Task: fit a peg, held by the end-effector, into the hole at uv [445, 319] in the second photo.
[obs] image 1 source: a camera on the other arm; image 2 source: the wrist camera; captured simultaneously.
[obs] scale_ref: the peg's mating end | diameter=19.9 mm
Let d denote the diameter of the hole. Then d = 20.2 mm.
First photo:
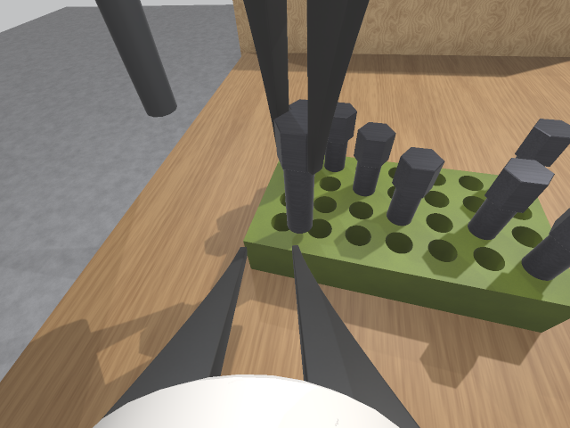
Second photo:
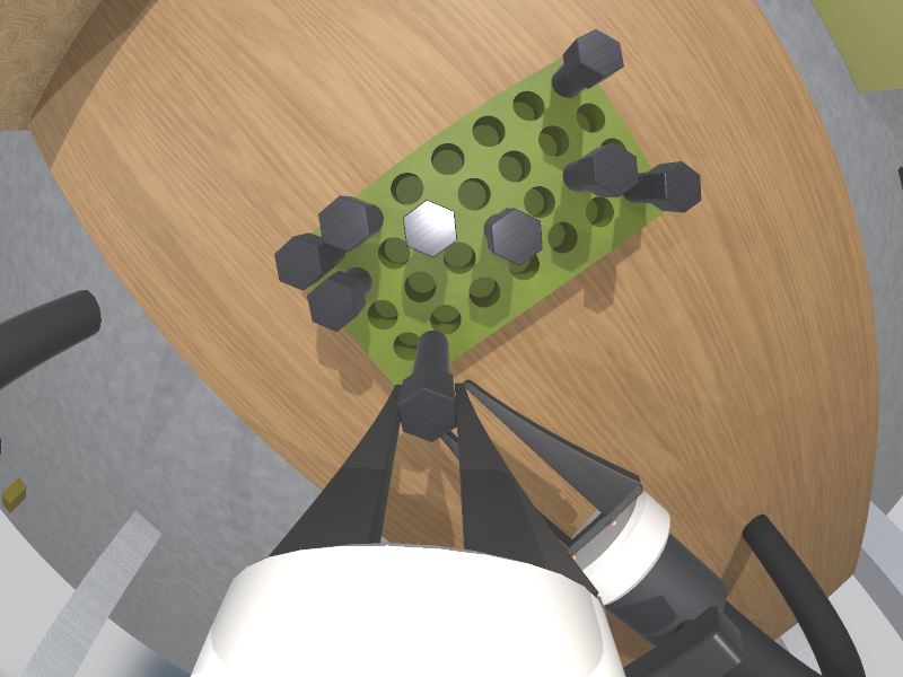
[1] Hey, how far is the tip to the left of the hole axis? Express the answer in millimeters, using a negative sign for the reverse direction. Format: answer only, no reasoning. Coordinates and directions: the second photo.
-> 7.5

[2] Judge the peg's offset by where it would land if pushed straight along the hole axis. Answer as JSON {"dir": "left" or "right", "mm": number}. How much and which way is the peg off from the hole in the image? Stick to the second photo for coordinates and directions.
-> {"dir": "left", "mm": 7.5}

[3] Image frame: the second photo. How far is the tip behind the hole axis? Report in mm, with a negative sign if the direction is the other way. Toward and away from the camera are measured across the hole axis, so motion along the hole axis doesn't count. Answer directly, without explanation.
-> 14.2

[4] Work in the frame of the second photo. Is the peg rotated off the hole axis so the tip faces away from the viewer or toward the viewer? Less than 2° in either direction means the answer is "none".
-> none
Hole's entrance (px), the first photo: (319, 228)
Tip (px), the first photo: (299, 223)
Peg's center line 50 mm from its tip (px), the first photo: (299, 174)
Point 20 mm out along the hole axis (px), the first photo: (320, 212)
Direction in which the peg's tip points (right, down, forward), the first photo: [0.05, 0.65, 0.75]
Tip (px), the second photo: (433, 345)
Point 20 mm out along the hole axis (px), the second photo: (445, 329)
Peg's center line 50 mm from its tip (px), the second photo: (430, 378)
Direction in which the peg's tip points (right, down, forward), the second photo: [-0.02, -0.33, 0.94]
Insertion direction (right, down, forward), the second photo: [-0.02, -0.33, 0.94]
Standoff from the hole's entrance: 10.0 mm
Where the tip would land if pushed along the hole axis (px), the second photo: (433, 340)
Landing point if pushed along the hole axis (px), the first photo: (300, 231)

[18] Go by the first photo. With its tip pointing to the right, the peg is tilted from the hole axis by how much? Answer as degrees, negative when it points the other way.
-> 0.0
